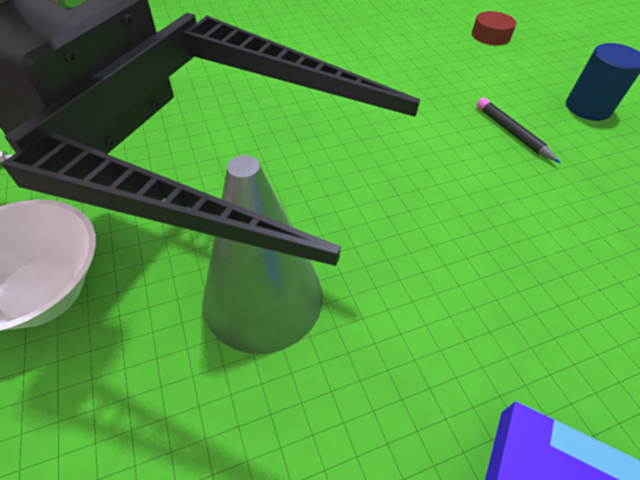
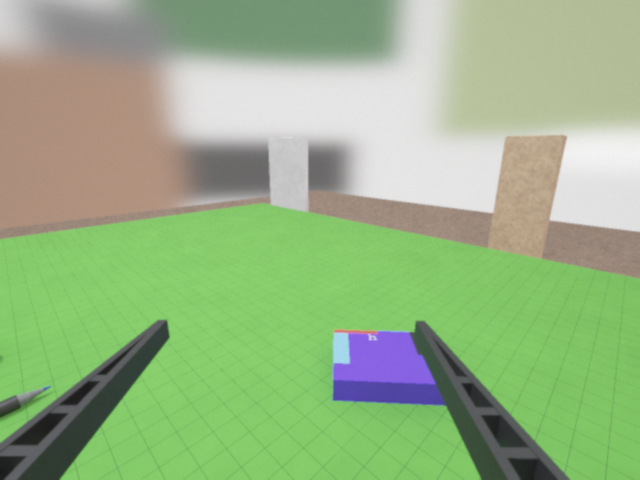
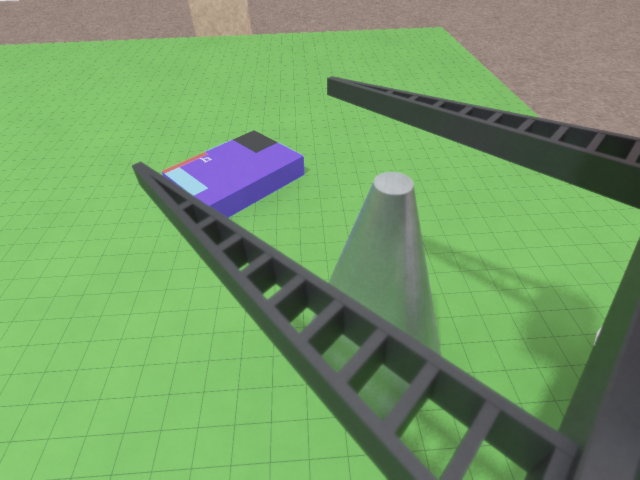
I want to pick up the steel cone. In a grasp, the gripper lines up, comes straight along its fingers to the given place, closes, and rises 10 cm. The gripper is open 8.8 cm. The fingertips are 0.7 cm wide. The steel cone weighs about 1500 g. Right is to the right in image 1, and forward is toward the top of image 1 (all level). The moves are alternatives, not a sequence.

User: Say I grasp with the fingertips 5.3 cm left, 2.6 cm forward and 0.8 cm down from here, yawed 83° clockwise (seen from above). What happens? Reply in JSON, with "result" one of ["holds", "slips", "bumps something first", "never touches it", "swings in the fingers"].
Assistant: {"result": "never touches it"}

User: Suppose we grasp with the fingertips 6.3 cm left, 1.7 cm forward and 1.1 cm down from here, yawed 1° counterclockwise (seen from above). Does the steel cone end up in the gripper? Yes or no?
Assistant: No

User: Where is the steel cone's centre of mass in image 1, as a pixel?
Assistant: (258, 267)
